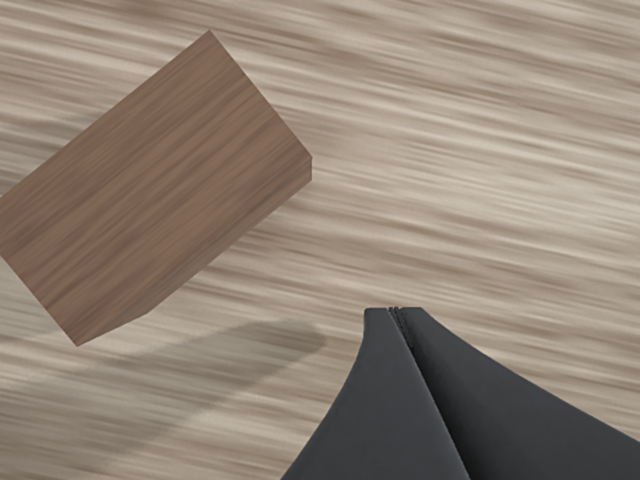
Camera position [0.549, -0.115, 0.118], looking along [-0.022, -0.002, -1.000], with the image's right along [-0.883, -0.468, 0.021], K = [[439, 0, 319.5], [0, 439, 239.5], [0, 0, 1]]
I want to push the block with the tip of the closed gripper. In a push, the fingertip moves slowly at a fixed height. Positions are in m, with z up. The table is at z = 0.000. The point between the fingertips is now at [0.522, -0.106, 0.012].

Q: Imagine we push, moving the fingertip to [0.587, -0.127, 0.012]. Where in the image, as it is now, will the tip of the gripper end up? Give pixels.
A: [195, 118]

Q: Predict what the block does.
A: It slides, and turns counterclockwise by about 50° (seen from above).
